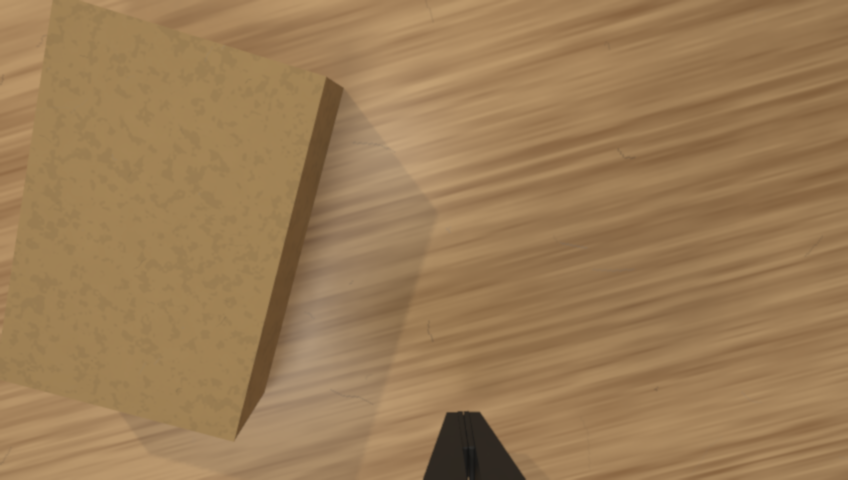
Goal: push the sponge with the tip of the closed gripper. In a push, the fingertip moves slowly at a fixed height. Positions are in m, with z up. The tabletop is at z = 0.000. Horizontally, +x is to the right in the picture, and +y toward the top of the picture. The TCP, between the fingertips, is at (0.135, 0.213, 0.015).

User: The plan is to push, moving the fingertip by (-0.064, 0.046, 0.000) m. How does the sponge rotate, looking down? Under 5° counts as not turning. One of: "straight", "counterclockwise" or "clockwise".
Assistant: straight
